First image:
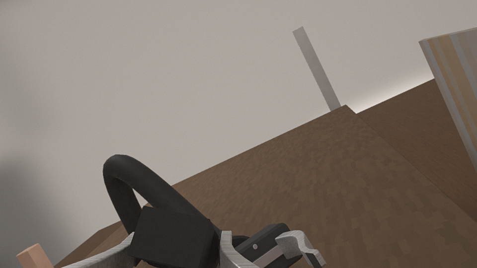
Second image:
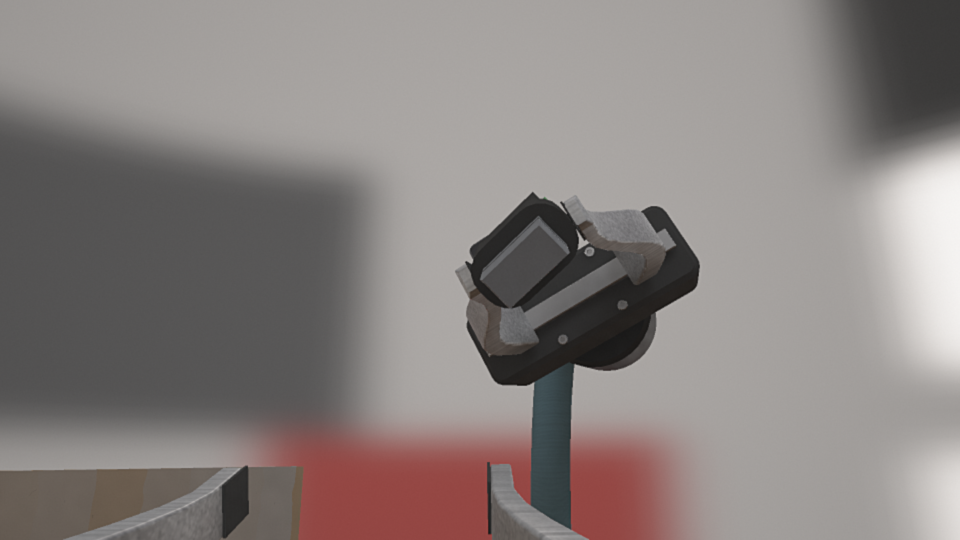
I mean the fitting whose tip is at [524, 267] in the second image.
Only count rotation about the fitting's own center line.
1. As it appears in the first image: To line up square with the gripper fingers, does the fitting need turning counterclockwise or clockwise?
counterclockwise

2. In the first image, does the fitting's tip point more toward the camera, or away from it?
away
